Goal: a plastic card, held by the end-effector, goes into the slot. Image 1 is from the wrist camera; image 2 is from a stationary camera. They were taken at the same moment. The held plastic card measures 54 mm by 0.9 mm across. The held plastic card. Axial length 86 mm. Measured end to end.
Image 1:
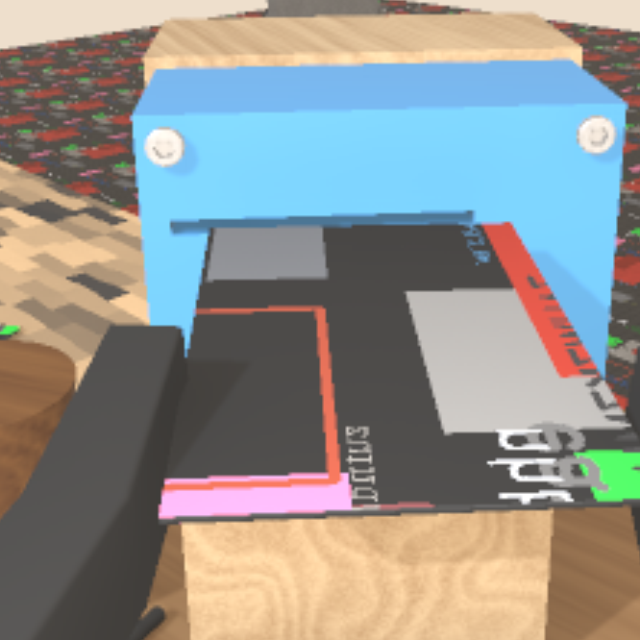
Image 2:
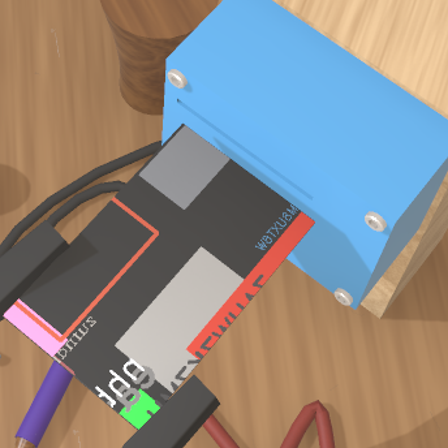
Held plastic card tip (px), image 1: (361, 227)
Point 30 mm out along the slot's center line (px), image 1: (331, 287)
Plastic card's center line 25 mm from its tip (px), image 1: (373, 282)
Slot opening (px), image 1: (323, 222)
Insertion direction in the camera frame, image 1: [-0.08, -0.36, 0.93]
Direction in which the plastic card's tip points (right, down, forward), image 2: [0.63, -0.66, 0.40]
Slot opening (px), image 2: (243, 148)
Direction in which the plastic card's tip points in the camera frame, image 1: [-0.08, -0.36, 0.93]
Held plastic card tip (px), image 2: (248, 171)
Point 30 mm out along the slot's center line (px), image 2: (185, 213)
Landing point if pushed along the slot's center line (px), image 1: (359, 215)
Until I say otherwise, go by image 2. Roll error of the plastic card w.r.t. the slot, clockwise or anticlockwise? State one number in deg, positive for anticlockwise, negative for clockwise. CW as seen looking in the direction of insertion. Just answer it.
-0.8
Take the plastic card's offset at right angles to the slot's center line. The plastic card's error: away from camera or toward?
Toward the camera.
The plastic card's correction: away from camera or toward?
Away from the camera.
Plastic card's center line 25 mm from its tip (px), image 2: (199, 226)
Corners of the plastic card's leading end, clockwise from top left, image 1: (217, 227), (503, 222), (502, 226), (217, 232)
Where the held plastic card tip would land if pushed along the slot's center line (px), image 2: (259, 158)
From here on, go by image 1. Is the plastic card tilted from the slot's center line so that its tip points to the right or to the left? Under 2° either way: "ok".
ok
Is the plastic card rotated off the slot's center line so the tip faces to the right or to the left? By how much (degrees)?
0.0°
